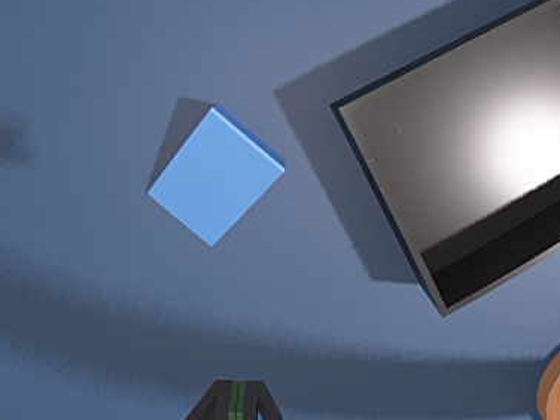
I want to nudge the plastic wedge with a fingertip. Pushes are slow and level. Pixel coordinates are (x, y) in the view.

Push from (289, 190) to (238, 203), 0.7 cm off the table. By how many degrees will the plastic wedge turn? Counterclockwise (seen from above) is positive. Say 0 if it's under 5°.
-21
